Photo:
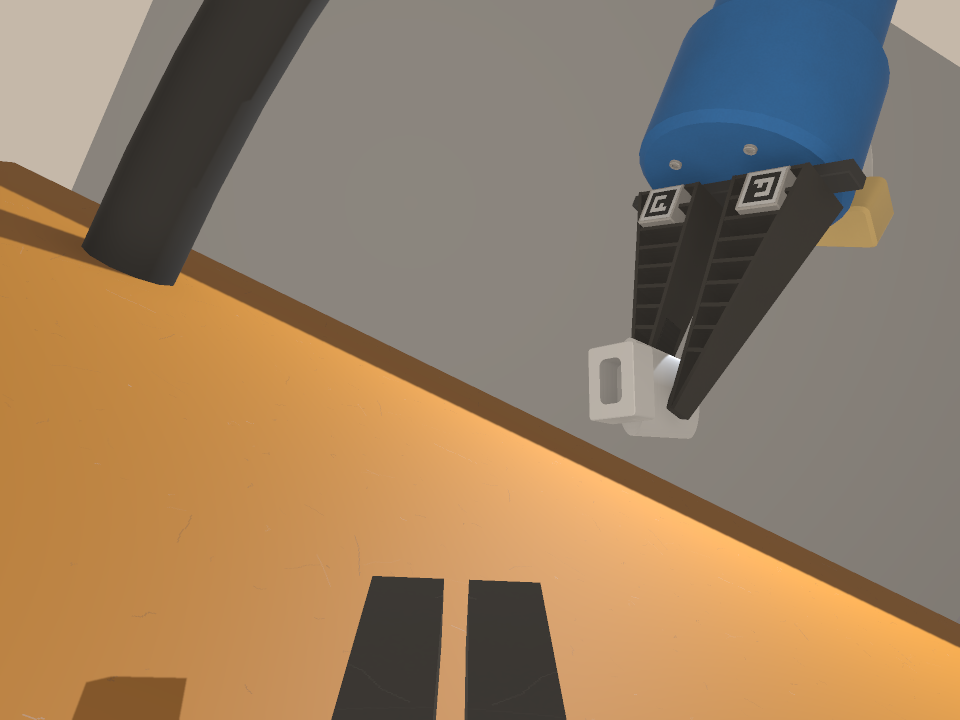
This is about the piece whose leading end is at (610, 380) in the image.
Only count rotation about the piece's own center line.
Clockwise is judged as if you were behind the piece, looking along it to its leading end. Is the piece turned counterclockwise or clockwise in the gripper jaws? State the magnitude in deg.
Clockwise, 12°
